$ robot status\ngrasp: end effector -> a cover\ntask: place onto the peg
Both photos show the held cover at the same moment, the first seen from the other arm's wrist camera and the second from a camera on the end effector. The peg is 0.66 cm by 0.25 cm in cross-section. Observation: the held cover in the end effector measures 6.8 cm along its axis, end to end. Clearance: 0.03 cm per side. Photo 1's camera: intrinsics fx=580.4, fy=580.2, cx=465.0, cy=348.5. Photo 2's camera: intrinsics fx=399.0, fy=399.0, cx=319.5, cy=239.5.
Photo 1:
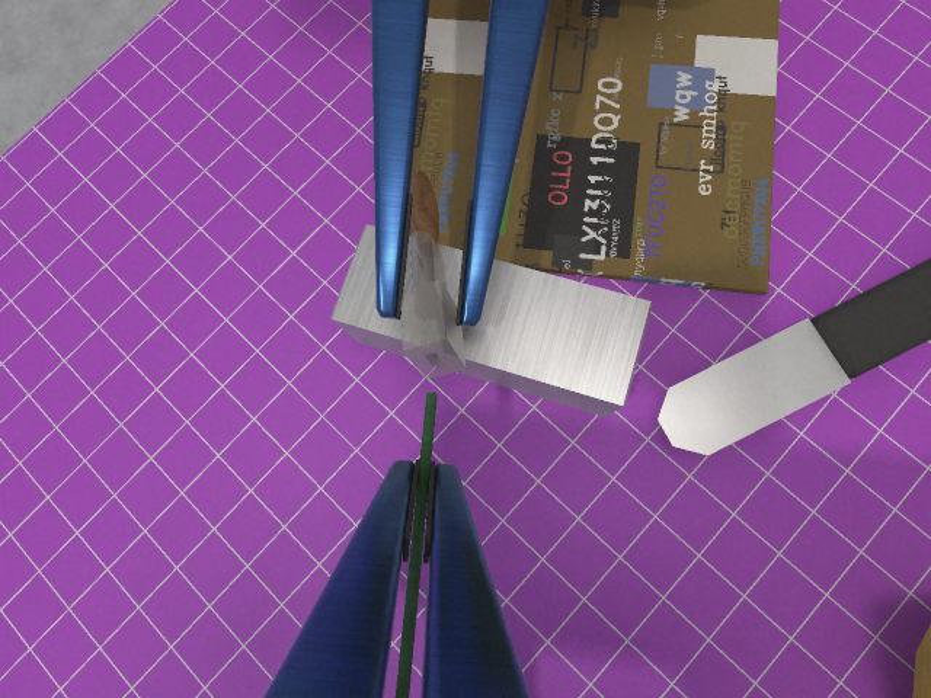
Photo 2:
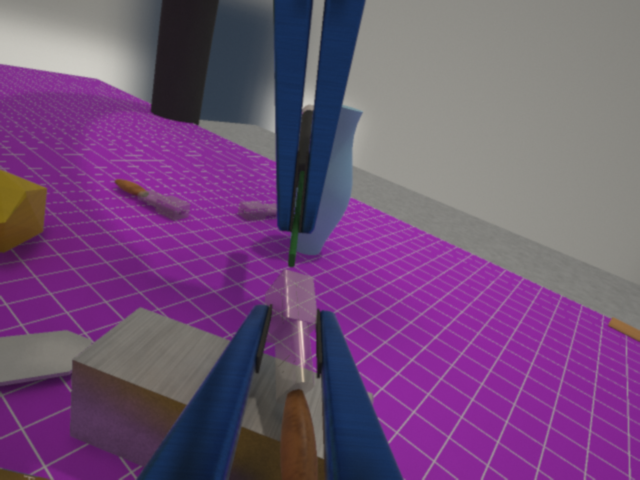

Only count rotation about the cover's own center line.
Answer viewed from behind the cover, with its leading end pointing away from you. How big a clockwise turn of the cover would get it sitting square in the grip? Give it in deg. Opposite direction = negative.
-25
